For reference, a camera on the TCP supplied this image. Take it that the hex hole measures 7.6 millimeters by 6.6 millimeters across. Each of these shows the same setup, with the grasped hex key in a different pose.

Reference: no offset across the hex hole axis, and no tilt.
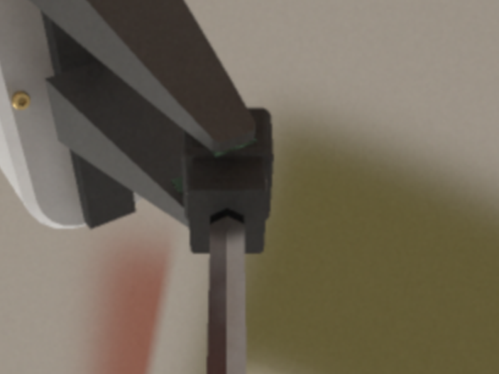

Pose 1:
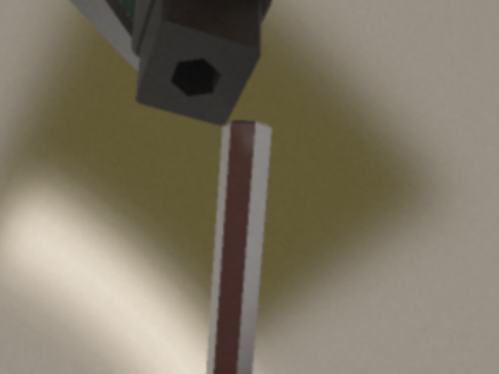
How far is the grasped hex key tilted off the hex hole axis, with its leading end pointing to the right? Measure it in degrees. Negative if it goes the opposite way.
2
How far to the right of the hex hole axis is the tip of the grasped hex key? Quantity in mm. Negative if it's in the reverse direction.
7.7

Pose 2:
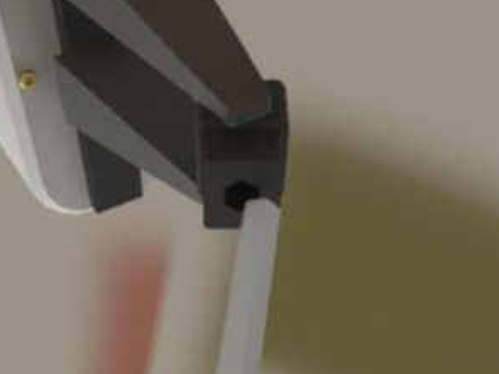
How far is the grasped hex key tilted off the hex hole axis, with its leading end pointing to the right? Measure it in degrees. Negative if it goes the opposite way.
8
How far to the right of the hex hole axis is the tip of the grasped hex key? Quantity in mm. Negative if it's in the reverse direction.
3.5

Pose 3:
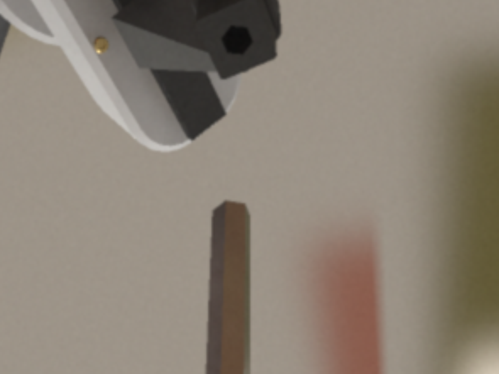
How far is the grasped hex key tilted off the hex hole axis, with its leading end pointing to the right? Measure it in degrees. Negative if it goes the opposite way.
1
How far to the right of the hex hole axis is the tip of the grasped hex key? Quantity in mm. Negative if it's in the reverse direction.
-1.3
